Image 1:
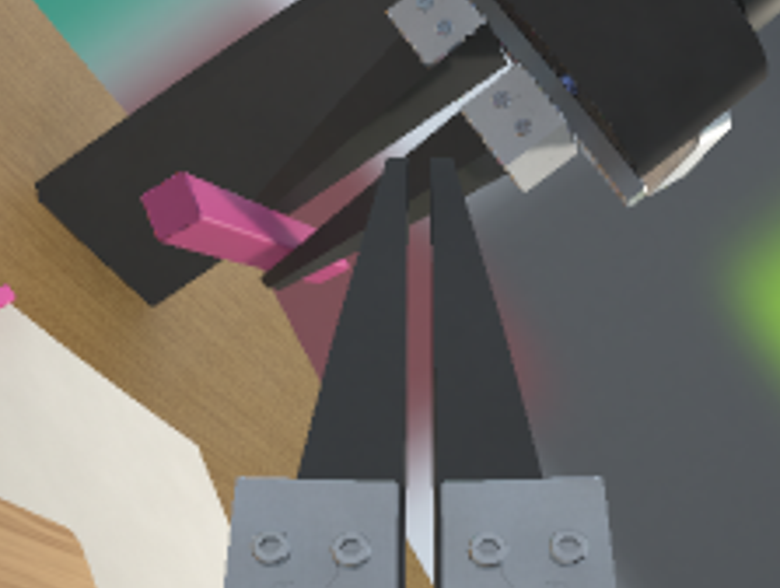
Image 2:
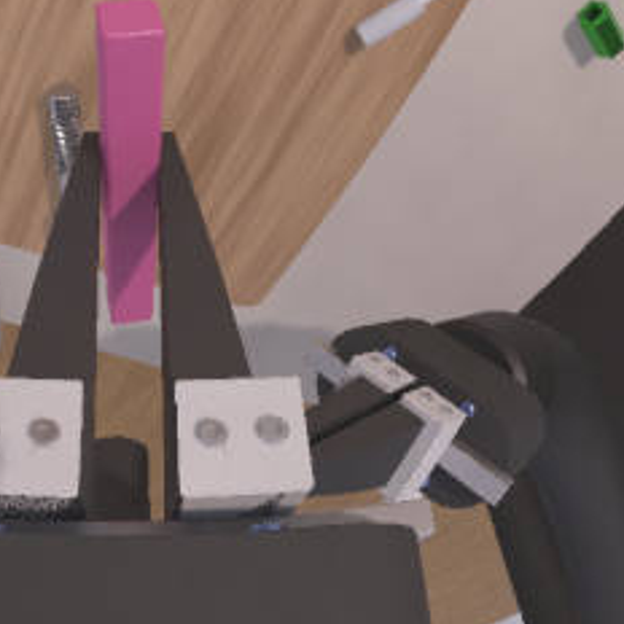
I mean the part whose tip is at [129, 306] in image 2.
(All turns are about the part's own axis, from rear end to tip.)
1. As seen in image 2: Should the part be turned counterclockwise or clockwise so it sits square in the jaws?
clockwise
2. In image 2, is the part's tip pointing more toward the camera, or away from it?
away
